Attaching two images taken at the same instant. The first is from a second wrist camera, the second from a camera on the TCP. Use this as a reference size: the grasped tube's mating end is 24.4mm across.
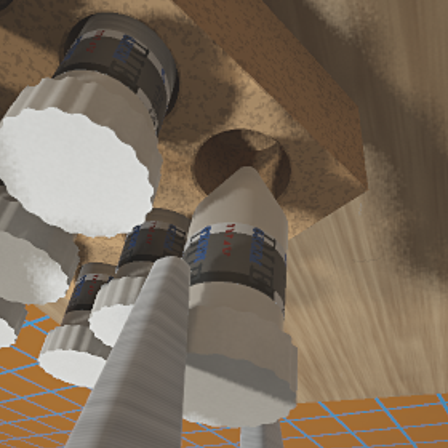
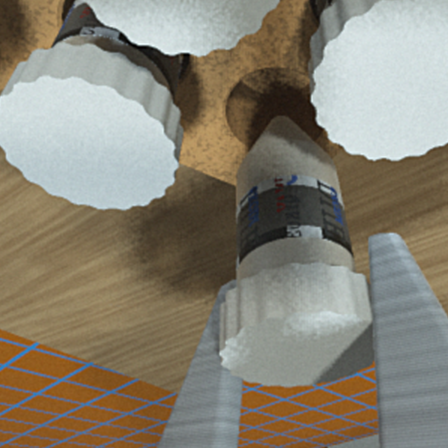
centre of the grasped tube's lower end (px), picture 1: (247, 175)
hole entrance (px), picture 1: (241, 174)
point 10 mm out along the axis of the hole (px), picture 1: (238, 198)
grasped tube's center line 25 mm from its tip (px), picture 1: (238, 237)
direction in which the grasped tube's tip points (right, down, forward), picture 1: [0.12, -0.79, 0.60]
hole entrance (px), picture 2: (277, 117)
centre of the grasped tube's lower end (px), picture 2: (281, 125)
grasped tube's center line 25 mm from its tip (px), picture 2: (287, 189)
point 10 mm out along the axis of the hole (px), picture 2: (277, 141)
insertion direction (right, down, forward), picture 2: [-0.05, -0.81, 0.58]
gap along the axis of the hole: 1.2 mm
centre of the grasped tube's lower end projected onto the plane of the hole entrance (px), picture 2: (281, 122)
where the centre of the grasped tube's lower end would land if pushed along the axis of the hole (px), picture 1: (247, 172)

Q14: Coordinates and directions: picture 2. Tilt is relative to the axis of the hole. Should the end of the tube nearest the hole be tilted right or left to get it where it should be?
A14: right

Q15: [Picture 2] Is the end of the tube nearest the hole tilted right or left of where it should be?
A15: left

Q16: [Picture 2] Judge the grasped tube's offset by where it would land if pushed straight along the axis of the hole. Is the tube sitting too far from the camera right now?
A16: Yes

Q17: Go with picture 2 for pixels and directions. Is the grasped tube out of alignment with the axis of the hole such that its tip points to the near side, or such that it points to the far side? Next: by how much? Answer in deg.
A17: 2 deg to the far side

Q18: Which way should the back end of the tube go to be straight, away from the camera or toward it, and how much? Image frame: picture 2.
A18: Away from the camera, 2 degrees.
